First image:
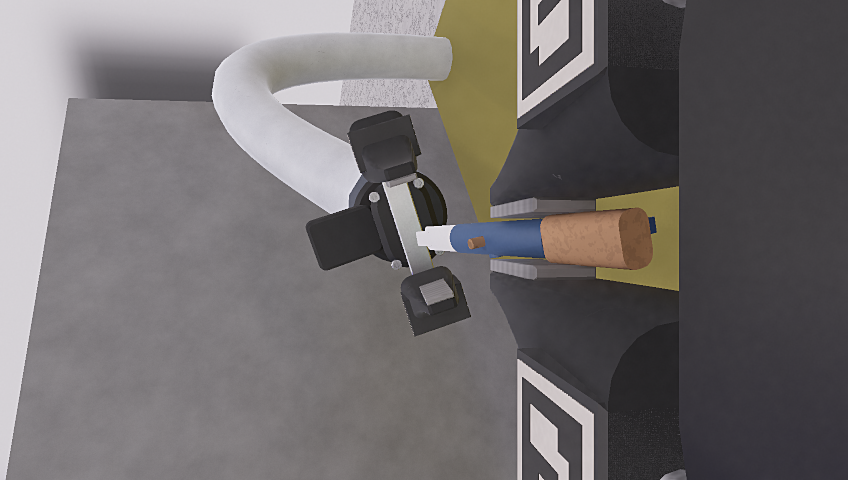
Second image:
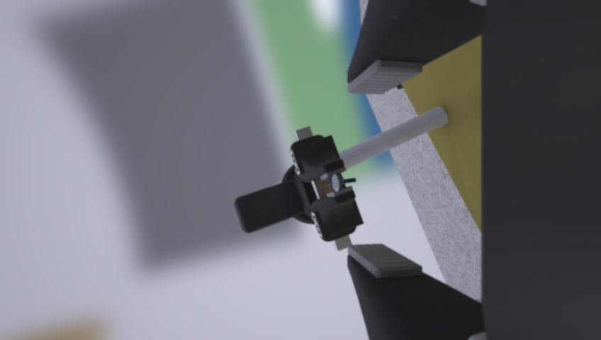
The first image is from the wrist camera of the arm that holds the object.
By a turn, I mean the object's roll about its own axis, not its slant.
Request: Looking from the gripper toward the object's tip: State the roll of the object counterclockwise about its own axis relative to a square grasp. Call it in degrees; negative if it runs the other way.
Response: 12
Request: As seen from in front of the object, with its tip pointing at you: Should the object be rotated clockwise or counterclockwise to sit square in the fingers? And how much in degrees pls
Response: counterclockwise, 12°
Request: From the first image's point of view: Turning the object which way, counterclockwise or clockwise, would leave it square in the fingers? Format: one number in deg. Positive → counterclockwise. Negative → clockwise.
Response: -12
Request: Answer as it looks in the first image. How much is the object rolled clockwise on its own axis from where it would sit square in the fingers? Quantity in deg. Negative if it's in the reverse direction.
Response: -12
